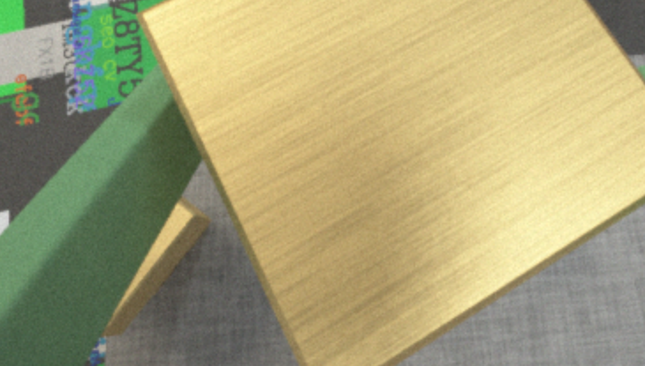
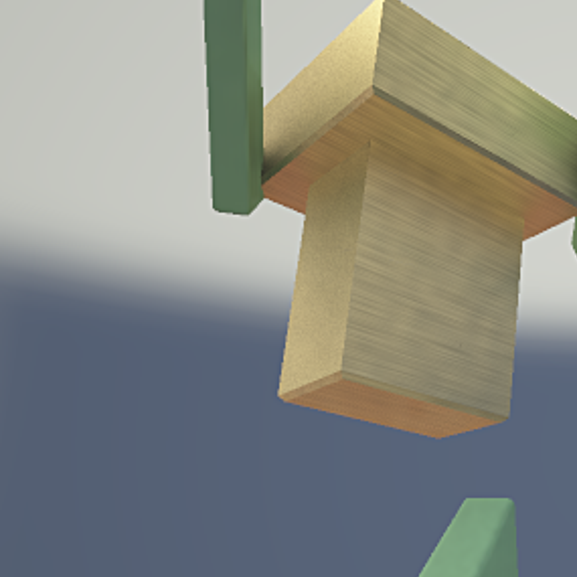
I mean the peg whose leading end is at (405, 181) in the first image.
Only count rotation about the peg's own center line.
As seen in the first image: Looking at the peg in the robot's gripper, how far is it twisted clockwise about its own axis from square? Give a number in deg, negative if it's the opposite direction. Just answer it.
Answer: -31
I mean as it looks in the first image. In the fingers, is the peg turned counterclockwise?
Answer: yes
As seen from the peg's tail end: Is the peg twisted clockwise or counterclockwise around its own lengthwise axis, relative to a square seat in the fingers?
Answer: counterclockwise
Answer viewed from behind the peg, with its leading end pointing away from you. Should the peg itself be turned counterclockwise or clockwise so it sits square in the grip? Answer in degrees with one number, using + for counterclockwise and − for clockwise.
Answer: -31
